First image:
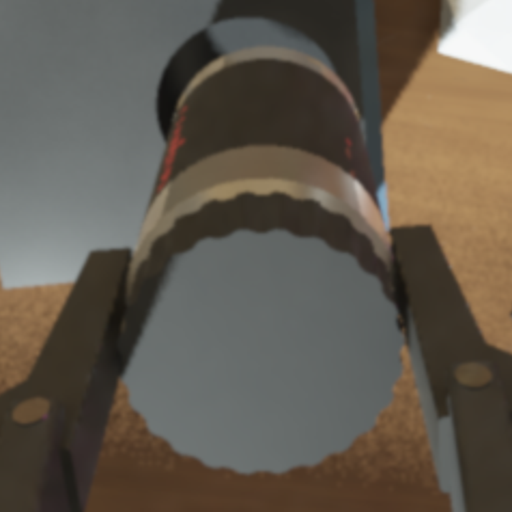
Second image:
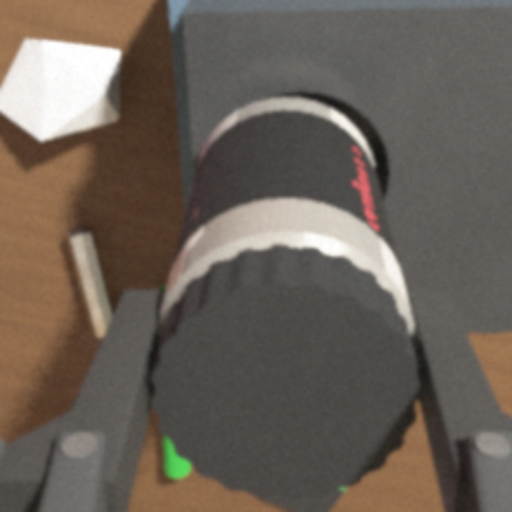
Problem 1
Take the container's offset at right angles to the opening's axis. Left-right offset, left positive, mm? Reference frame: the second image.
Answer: 4.1 mm
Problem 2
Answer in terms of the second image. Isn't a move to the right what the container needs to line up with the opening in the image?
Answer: Yes
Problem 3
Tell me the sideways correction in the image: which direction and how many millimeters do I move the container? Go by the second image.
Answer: Right, 4.1 mm
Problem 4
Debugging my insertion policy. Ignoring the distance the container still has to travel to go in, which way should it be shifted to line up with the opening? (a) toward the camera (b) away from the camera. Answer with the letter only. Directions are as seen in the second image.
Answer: b
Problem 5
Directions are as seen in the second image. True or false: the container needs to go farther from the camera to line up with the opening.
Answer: True
